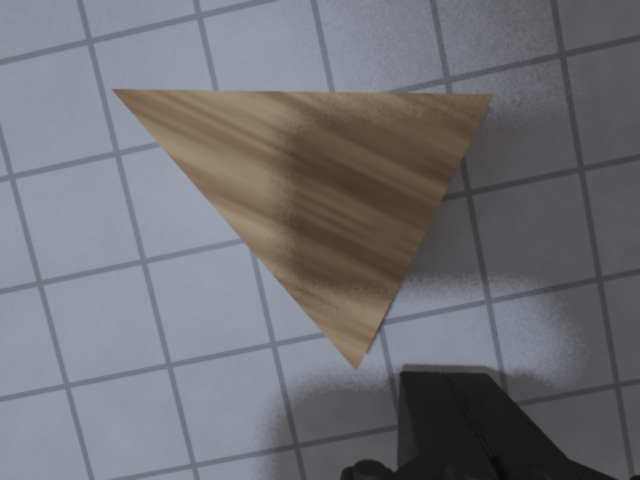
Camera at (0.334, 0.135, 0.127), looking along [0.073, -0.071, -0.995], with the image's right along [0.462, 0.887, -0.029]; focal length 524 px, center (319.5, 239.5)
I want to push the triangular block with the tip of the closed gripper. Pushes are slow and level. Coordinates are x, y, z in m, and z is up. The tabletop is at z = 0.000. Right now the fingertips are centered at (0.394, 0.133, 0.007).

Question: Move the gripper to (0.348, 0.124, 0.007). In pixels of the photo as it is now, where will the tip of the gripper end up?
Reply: (322, 264)

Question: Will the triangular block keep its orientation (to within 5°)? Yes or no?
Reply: No

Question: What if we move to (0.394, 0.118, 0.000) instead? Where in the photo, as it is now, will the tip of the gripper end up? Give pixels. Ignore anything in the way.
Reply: (385, 431)
